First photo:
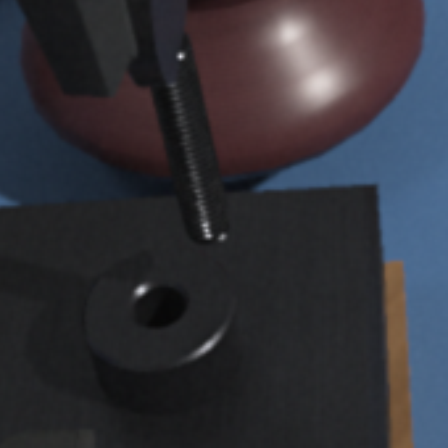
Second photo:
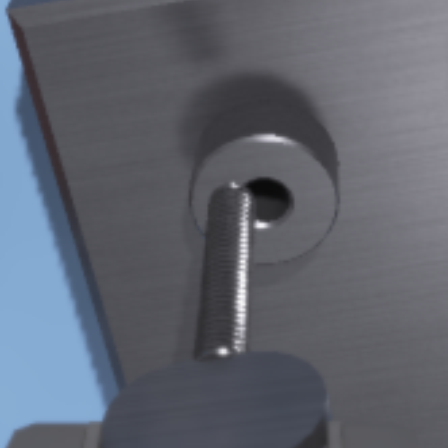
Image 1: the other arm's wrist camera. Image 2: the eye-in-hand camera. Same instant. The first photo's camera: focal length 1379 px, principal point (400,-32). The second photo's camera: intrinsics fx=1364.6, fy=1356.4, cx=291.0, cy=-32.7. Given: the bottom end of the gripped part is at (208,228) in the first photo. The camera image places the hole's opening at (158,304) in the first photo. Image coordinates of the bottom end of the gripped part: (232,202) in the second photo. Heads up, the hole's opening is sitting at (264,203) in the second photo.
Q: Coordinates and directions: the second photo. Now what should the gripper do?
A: Move the gripped part 3 mm to the right and 6 mm further from the camera. Then guide it straight in.
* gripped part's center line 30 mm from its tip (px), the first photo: (158,14)
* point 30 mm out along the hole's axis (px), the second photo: (255,379)
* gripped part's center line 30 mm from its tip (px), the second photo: (218,403)
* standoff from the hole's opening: 10 mm
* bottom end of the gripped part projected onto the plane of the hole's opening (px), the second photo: (236,154)
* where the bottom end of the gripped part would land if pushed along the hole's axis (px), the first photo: (220,287)
